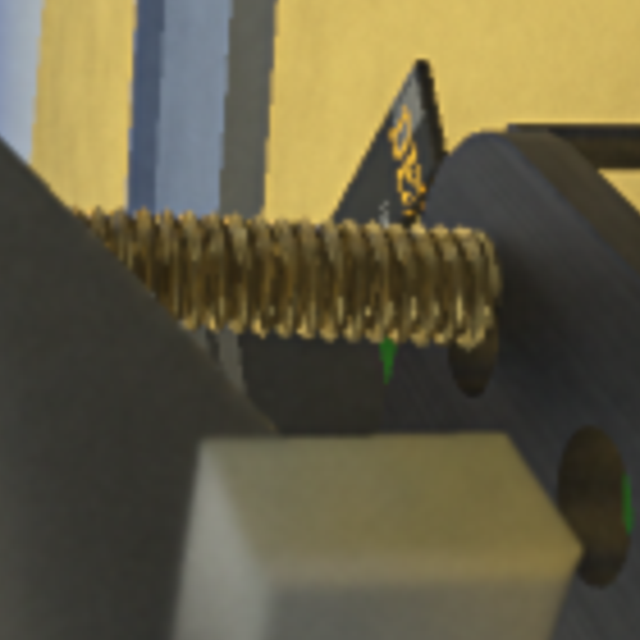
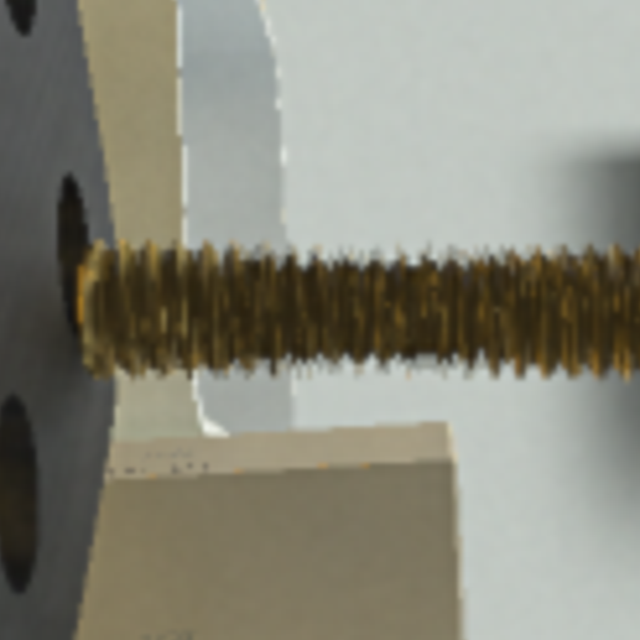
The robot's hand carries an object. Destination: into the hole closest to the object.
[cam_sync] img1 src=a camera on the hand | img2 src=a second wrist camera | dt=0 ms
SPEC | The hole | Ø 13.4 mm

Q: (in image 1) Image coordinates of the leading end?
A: (477, 289)
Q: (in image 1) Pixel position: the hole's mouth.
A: (471, 331)
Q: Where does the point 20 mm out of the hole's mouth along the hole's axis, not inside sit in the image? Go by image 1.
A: (271, 328)
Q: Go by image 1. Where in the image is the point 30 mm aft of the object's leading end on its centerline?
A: (175, 270)
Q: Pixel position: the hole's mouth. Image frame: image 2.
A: (74, 255)
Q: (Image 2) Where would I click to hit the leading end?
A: (90, 309)
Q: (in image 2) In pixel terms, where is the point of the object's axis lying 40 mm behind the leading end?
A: (573, 312)
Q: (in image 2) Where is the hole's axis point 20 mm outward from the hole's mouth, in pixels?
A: (324, 243)
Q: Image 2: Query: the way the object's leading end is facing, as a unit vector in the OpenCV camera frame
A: [-0.99, 0.00, -0.12]
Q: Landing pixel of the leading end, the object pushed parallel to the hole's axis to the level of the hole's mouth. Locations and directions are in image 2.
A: (84, 309)
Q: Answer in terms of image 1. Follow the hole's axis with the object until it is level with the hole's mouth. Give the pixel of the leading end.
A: (482, 289)
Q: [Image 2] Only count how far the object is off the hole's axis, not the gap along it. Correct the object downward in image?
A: No
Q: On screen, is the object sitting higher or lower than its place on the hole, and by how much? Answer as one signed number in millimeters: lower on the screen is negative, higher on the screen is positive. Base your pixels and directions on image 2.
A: -4 mm
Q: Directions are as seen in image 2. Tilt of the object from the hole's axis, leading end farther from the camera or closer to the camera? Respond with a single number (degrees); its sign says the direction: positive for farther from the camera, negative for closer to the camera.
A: -1
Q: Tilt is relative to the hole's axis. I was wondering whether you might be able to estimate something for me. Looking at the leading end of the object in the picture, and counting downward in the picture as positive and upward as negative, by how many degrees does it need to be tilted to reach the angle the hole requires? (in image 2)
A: +3°
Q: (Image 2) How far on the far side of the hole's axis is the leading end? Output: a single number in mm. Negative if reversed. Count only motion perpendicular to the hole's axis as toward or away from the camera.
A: 2
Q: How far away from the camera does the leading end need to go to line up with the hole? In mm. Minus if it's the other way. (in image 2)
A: -2
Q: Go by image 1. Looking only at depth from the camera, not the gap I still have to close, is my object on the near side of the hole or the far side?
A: It's on the near side.
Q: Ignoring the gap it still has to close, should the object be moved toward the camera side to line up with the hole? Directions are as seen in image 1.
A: No
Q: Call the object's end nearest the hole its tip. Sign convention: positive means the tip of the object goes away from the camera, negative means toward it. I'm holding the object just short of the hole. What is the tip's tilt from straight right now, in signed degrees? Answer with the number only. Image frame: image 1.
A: 2
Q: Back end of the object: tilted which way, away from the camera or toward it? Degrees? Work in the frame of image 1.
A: Toward the camera, 2°
